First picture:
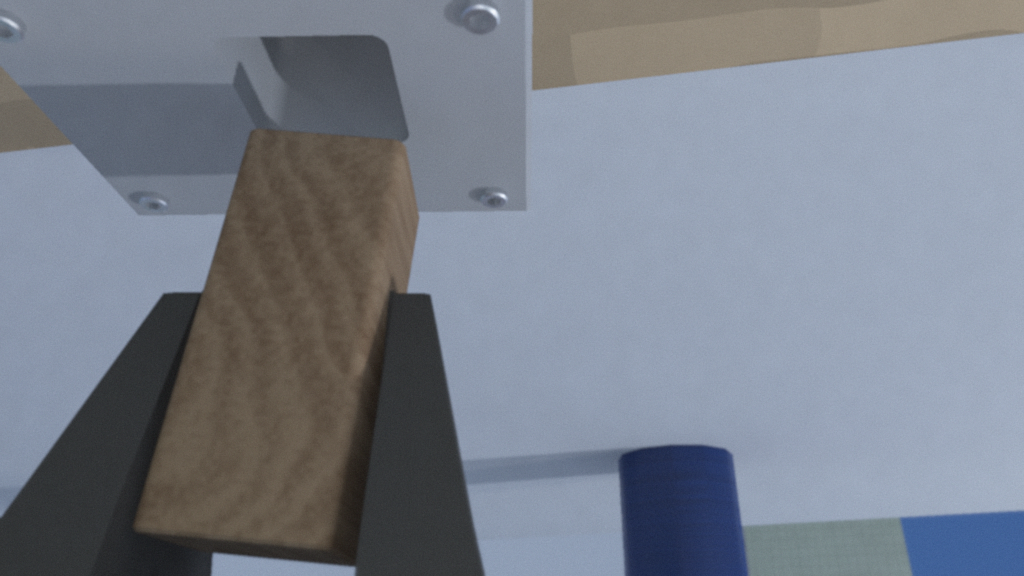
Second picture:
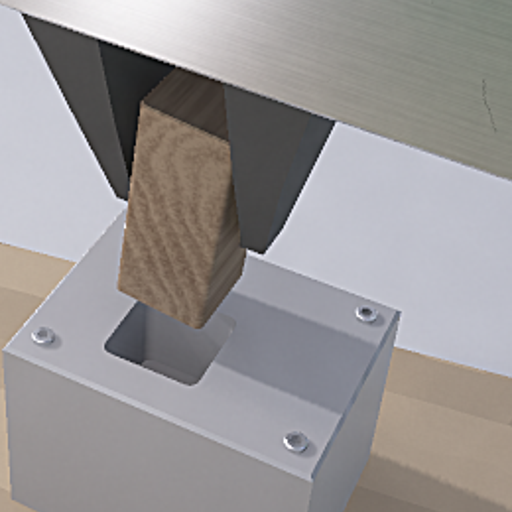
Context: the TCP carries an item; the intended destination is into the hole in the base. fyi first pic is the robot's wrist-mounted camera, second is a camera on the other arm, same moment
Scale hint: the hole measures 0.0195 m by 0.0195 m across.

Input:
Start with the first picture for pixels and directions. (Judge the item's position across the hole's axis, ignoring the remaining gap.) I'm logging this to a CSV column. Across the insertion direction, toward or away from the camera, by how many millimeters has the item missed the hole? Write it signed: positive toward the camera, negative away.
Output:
-6
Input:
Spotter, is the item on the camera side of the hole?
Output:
No
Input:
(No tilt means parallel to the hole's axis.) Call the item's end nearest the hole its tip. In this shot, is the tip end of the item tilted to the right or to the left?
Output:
It's tilted to the right.
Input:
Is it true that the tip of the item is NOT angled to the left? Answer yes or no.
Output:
yes
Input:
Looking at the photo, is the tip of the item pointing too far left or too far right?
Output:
It's pointing too far right.
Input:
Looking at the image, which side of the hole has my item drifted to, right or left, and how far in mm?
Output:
Right, 4 mm
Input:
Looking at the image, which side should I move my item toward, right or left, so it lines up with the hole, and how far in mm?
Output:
Left, 4 mm
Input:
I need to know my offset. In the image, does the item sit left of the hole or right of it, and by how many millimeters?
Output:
Right of it, 4 mm
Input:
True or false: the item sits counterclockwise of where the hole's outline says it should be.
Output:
False.
